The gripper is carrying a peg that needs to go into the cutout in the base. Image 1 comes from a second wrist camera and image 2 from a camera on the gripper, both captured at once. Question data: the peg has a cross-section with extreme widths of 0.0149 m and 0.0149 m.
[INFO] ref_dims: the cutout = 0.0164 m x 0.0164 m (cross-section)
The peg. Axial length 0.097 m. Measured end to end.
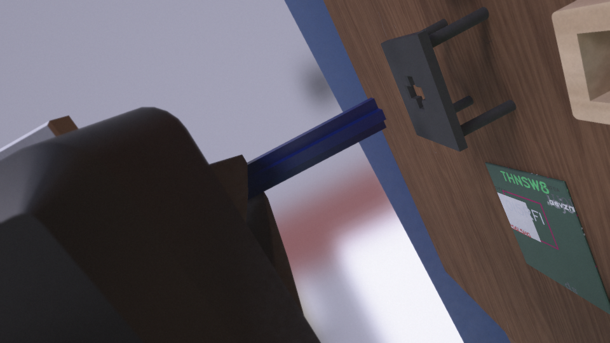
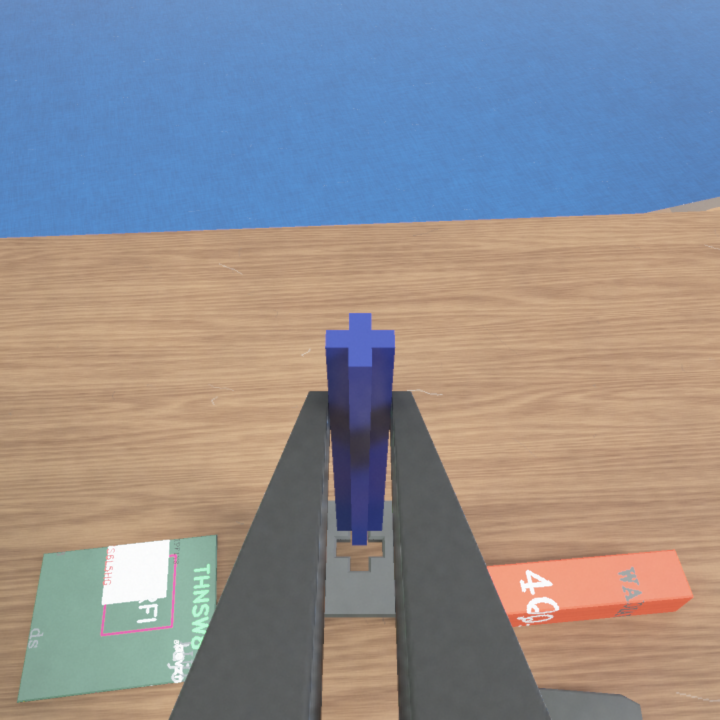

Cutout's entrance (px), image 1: (414, 94)
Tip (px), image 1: (378, 112)
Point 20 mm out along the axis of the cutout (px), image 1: (376, 114)
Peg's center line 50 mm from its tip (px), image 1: (283, 162)
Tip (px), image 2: (359, 523)
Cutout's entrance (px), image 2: (359, 546)
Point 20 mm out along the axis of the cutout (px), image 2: (359, 523)
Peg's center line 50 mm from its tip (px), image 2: (359, 448)
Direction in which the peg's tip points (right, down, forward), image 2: [0.00, 0.61, 0.79]
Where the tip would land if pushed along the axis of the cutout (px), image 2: (359, 545)
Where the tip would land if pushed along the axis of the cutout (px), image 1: (414, 93)
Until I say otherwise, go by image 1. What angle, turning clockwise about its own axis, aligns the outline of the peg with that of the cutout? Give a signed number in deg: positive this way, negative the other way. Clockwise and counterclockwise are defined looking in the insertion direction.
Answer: 0
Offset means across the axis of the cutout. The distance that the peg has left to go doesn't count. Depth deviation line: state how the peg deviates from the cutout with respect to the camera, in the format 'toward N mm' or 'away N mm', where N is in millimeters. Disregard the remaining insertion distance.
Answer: away 0.6 mm
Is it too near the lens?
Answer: No
